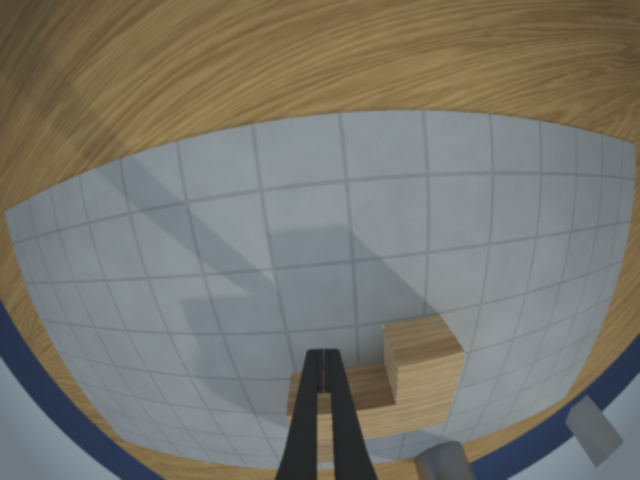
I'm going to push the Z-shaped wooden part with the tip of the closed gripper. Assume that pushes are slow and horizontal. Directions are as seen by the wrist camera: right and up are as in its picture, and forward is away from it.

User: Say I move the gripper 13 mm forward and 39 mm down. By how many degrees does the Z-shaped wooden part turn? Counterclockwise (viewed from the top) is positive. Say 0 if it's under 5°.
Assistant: 18
